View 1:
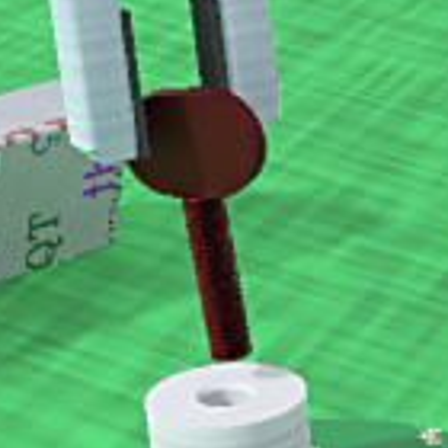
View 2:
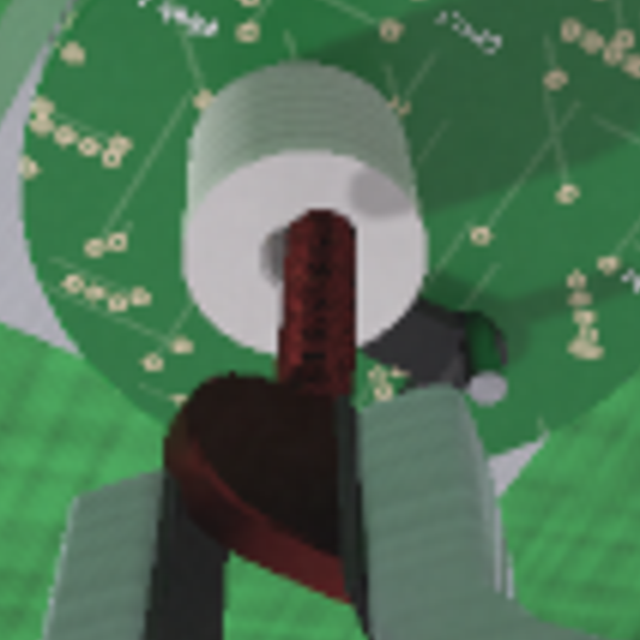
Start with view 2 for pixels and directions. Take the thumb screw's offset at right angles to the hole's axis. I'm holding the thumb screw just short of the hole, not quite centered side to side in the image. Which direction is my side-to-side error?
Rightward.
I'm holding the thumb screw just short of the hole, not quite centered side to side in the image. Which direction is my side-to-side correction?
Leftward.
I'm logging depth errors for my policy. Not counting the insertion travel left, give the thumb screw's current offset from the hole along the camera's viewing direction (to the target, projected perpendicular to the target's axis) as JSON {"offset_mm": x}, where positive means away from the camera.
{"offset_mm": -4}
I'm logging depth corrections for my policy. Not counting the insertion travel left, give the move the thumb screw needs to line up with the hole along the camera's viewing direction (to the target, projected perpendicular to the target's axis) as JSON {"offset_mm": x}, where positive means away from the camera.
{"offset_mm": 4}
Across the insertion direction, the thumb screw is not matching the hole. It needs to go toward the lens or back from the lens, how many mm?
Back from the lens, 4 mm.
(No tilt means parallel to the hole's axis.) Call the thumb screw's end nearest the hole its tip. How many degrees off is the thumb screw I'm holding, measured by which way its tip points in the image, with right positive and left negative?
5°
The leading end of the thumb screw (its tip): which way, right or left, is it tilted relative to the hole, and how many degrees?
Right, 5°
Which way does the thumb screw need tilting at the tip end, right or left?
Left
